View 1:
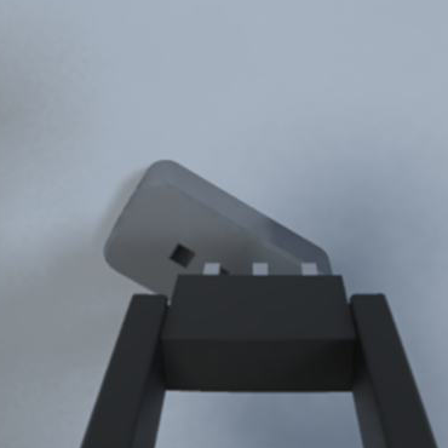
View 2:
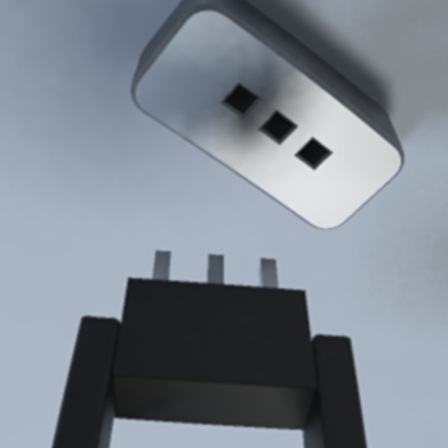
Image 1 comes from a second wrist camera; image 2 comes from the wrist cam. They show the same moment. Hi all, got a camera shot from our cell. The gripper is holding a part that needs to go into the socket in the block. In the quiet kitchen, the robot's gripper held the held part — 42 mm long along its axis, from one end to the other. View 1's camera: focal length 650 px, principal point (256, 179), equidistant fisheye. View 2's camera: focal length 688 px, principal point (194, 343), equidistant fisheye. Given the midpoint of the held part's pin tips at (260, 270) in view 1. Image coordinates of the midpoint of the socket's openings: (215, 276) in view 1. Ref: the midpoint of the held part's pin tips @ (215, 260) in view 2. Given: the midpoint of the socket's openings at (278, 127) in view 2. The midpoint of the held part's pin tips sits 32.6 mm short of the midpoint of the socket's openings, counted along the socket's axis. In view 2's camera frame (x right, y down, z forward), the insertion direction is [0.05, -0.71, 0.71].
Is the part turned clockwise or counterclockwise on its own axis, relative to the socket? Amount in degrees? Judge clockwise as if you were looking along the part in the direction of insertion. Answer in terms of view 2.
Counterclockwise, 32.7°
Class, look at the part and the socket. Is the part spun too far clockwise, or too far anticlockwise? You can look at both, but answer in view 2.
anticlockwise
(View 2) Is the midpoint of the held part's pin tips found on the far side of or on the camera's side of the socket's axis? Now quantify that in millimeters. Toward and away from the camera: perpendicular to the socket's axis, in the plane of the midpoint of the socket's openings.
Far side, 16.9 mm
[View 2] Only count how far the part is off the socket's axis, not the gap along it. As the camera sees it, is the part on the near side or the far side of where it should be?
the far side
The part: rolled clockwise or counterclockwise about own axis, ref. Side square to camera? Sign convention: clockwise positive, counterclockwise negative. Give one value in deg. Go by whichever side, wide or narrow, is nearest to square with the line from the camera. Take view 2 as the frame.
+4.1
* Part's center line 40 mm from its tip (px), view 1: (258, 360)
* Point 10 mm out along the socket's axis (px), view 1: (213, 292)
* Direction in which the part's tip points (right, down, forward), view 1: [0.02, -0.32, 0.95]
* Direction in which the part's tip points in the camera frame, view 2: [0.03, -0.72, 0.70]
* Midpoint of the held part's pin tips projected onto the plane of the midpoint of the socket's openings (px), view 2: (218, 185)
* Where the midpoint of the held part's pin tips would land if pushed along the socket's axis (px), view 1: (260, 219)
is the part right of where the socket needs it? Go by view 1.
yes
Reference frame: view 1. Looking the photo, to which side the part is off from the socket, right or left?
Right
